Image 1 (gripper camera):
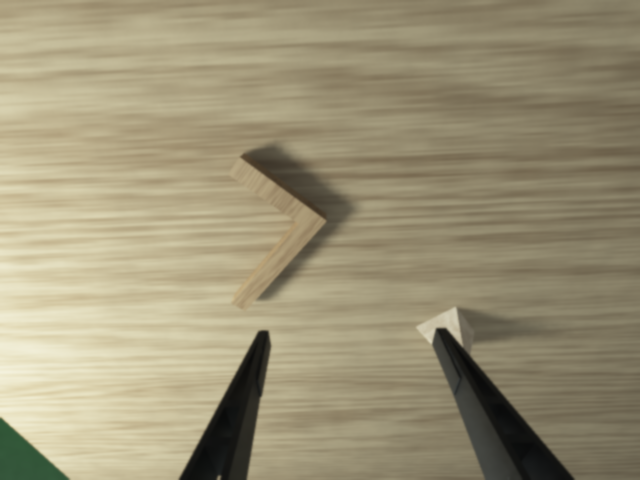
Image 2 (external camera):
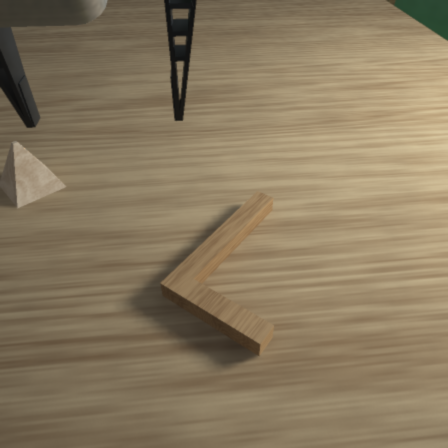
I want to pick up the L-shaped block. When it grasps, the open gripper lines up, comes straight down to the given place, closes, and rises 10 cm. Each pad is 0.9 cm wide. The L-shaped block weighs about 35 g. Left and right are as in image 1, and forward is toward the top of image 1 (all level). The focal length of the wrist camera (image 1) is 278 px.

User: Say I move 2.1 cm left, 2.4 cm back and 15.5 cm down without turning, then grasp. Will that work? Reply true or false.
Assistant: true
